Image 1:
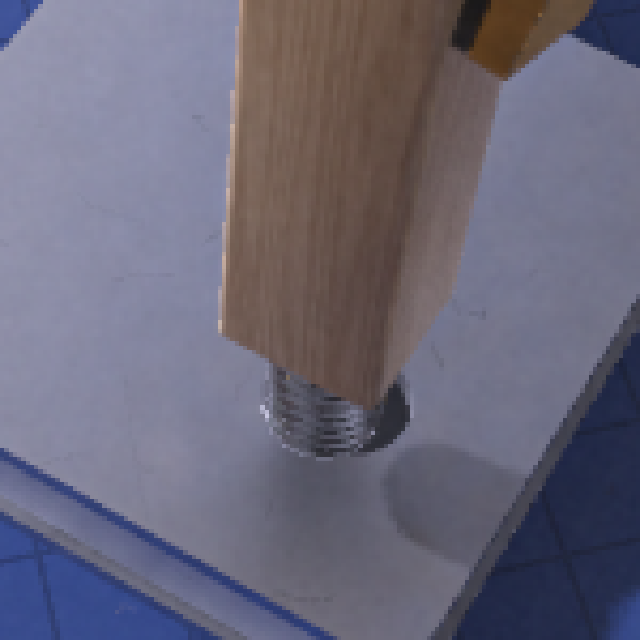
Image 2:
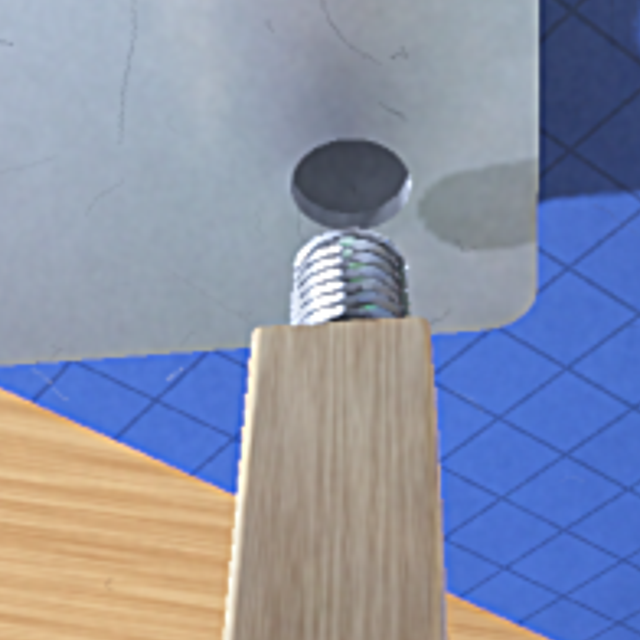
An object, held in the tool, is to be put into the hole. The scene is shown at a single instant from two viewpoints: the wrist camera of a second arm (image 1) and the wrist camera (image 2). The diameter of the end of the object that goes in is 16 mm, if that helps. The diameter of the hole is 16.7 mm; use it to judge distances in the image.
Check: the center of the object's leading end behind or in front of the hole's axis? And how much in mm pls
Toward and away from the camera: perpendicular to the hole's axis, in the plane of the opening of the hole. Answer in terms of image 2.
Behind, 8 mm
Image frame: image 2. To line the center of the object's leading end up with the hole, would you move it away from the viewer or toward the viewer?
Toward
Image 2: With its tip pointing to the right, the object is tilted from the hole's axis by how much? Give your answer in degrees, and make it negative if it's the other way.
+1
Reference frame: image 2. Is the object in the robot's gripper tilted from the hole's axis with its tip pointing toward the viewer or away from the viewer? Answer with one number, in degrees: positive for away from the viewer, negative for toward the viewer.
+4
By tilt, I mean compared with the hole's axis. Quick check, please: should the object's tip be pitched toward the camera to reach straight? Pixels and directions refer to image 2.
Yes
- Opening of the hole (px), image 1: x=351, y=400
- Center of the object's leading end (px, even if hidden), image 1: x=321, y=409
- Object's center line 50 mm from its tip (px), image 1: x=359, y=160
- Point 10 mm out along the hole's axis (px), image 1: x=356, y=363
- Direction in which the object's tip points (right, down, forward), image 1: [-0.03, 0.51, 0.86]
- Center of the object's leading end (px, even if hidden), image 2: x=350, y=270
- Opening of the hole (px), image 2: x=350, y=186
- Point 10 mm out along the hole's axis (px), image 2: x=351, y=235
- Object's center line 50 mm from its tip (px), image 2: x=345, y=562
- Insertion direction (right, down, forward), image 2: [0.00, -0.72, 0.70]
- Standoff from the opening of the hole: 9 mm
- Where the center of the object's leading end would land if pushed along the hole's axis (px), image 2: x=350, y=227
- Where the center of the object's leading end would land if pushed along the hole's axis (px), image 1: x=317, y=440
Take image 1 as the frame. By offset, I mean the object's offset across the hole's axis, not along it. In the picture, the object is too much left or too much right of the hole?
Too much left
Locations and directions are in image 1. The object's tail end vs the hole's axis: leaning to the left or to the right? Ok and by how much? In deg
Right, 1 deg
